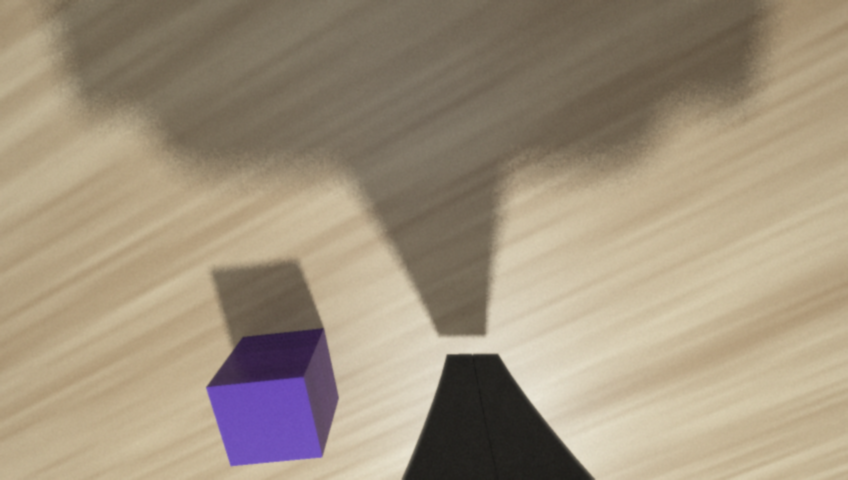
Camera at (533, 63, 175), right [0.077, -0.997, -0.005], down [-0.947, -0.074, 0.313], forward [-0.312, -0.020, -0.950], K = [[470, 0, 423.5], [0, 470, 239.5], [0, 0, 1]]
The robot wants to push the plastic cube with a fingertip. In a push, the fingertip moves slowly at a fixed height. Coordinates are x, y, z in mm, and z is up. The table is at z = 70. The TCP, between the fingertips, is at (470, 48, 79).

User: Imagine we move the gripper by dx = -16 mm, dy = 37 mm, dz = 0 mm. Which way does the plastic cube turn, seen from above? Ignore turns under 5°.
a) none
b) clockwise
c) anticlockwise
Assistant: b

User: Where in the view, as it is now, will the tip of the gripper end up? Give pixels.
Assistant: (315, 416)

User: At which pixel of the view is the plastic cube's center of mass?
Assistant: (280, 393)

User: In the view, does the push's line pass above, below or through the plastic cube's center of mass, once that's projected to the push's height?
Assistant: Below it
